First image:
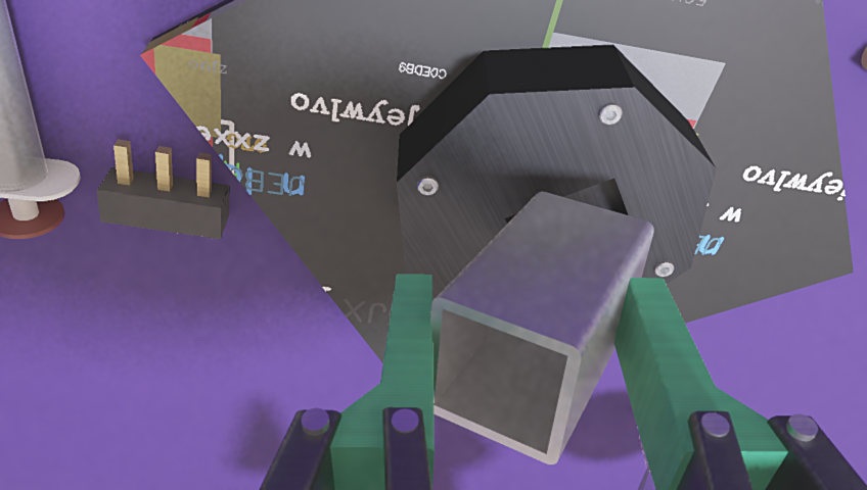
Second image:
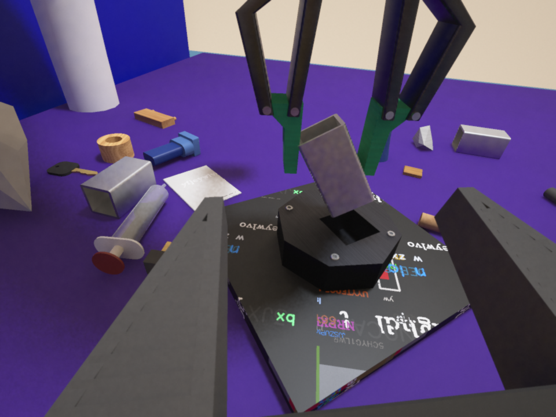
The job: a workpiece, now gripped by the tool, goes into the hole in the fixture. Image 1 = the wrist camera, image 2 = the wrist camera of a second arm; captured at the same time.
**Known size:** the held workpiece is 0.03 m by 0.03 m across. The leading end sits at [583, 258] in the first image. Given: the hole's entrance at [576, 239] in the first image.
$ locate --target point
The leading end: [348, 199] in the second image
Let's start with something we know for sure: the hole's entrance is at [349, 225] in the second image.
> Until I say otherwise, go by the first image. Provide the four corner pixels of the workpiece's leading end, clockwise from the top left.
[536, 189], [656, 223], [628, 325], [520, 287]
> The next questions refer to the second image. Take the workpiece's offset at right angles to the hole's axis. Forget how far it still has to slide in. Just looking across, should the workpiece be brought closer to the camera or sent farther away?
closer
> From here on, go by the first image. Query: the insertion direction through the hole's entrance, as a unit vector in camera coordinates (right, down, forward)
[0.00, -0.64, 0.77]
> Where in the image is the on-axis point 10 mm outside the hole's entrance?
[582, 262]
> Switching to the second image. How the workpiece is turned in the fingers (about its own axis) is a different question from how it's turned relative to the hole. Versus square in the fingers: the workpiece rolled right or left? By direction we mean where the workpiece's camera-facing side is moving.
left
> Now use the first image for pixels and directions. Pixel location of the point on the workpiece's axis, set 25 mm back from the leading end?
[548, 307]
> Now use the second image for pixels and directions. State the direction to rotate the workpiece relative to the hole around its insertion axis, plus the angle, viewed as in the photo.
counterclockwise, 27°
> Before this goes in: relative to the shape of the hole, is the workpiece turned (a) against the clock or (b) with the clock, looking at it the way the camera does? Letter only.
b
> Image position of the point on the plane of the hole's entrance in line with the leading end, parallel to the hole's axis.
[343, 218]
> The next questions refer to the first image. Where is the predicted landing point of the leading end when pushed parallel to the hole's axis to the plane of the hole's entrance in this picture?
[572, 216]
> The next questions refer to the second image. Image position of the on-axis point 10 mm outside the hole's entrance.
[352, 214]
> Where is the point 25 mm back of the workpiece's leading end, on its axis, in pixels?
[335, 169]
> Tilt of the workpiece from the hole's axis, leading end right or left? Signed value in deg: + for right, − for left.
30
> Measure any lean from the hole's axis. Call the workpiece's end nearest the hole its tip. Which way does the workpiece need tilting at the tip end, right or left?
Left
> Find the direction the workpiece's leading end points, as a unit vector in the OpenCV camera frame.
[0.45, 0.78, 0.44]
